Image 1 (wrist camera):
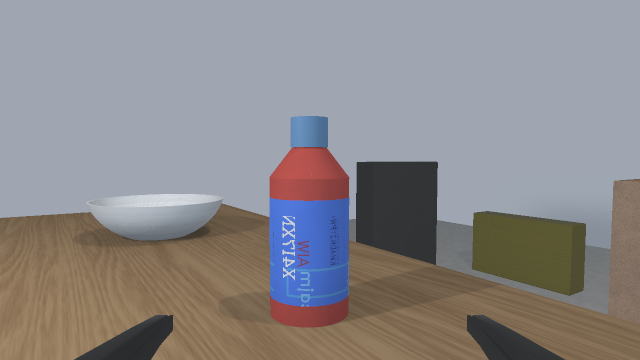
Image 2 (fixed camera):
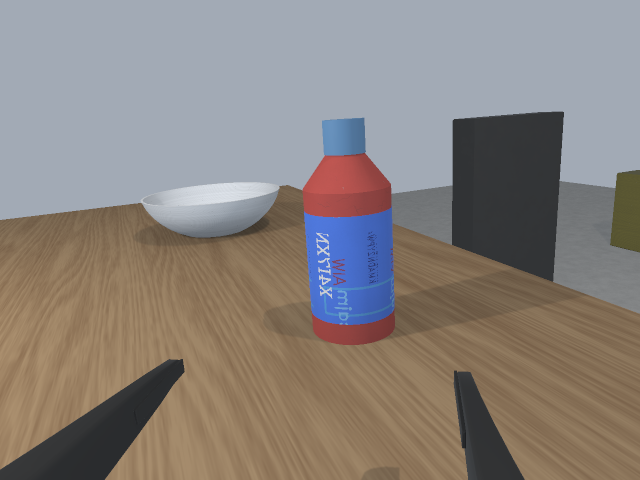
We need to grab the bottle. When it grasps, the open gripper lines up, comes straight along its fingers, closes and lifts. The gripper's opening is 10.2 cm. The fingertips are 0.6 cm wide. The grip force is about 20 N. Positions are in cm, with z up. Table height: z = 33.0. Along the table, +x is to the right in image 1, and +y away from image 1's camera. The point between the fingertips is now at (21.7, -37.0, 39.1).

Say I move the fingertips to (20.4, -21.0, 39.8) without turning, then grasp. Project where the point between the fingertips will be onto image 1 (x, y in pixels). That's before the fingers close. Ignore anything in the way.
(302, 225)

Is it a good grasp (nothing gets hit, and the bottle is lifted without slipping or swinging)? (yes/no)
yes

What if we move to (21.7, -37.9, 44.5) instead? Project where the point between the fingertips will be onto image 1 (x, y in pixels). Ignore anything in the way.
(320, 167)

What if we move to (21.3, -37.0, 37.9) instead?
(310, 355)
